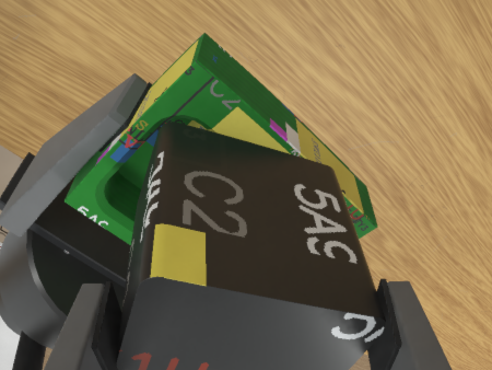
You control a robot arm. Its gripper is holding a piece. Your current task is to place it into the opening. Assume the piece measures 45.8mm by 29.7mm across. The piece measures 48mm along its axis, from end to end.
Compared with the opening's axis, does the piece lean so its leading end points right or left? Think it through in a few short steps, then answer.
Leading end at x=234, y=191
30 mm back along its center line: x=242, y=278
If it were straight, that would be at x=230, y=279
The difference has a component of 11.9 px right
At about 4.78 px/mm, that's 11.9 / 4.78 = 2.5 mm
Its tail end leans asin(2.5 / 30) = 5° that way, so its leading end points left
Answer: Left

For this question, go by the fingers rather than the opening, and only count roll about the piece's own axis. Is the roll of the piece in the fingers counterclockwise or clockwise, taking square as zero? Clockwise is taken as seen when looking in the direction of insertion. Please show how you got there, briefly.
Across its leading end, its midline runs from x=147, y=169 to x=314, y=212
Square in the fingers, that would run from x=145, y=196 to x=323, y=187
So it's rolled about 21° clockwise
Answer: Clockwise

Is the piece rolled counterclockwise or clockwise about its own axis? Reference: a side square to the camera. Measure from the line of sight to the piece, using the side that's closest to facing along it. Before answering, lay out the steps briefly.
Across its leading end, its midline runs from x=147, y=169 to x=314, y=212
Square to the camera, that would run from x=146, y=199 to x=323, y=183
So it's rolled about 24° clockwise
Answer: Clockwise

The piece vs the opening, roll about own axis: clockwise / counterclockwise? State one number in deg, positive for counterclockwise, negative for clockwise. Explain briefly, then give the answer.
Across its leading end, its midline runs from x=147, y=169 to x=314, y=212
Matched to the opening, that would run from x=165, y=139 to x=293, y=235
So it's rolled about 25° counterclockwise
Answer: 25

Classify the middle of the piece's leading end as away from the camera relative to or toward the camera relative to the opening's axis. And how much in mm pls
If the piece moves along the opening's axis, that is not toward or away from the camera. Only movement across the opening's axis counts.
10.8 mm toward

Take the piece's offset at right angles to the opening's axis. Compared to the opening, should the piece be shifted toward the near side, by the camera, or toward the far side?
Toward the far side, 10.8 mm.
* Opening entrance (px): x=208, y=215
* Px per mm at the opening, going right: 3.7
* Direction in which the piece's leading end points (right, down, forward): [-0.08, -0.70, 0.71]
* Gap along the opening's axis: 2.3 mm
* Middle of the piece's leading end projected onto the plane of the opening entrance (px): x=235, y=185
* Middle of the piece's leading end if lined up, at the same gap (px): x=208, y=220
